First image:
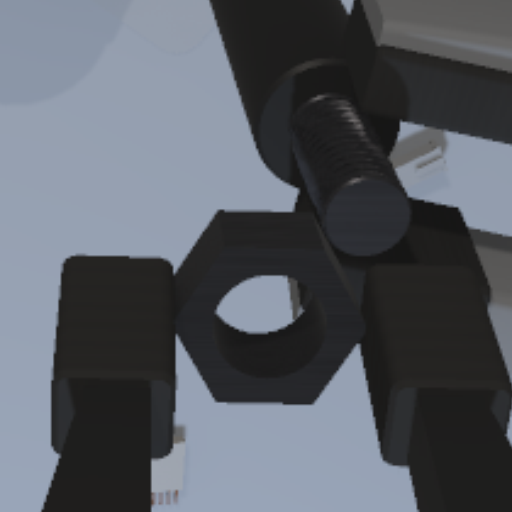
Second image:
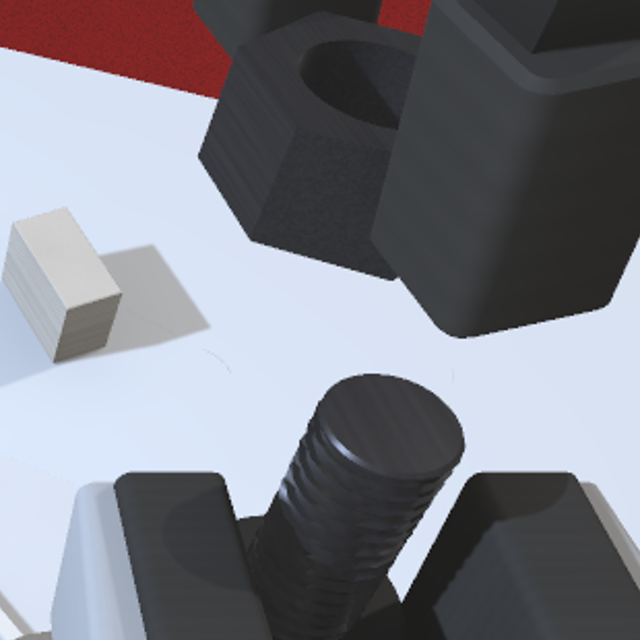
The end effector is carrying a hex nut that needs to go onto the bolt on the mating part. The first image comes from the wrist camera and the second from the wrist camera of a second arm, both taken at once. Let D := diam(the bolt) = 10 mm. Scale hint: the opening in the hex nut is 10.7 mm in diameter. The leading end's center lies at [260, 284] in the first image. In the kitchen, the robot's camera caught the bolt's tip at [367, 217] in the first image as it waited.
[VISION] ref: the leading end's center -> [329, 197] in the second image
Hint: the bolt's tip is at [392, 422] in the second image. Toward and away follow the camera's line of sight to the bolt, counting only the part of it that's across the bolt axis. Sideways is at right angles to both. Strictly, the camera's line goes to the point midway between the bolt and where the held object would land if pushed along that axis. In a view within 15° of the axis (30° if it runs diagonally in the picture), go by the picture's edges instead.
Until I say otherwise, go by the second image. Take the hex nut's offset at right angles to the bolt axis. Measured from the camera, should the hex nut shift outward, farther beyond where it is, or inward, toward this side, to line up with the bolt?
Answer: Inward

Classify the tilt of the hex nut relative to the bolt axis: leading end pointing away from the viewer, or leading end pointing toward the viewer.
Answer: Toward

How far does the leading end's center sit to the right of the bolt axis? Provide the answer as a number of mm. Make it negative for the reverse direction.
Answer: -10.0

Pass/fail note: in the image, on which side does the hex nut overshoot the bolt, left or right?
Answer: Left

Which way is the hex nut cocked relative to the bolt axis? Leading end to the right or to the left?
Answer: Left

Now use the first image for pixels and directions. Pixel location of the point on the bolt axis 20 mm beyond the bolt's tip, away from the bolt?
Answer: [415, 326]

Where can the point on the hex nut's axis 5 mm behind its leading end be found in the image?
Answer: [265, 309]

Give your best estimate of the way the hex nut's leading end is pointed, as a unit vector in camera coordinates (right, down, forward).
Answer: [-0.02, -0.24, 0.97]

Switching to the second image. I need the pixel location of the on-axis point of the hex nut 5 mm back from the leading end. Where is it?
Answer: [359, 132]

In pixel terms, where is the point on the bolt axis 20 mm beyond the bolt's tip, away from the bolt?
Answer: [526, 182]

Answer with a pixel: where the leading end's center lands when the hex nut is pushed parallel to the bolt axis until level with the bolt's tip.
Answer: [287, 298]

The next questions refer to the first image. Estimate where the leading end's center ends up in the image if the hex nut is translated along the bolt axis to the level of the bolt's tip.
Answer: [247, 236]
